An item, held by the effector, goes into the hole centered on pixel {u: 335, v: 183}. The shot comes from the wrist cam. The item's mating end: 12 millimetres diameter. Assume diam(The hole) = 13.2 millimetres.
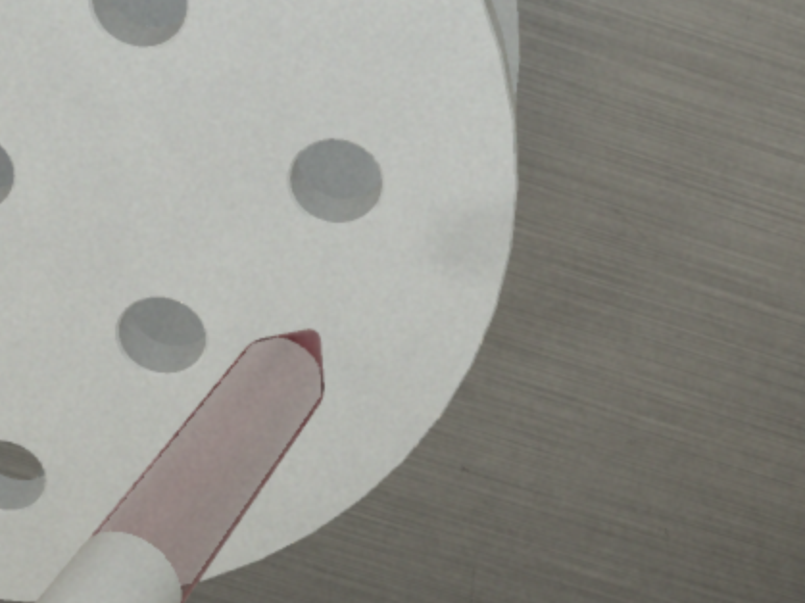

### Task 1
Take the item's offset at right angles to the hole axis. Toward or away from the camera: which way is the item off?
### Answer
Away from the camera

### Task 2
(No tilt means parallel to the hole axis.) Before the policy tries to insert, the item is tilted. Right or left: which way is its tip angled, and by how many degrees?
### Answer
Right, 14 degrees

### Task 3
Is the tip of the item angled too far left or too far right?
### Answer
Too far right

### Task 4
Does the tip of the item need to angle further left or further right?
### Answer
Further left
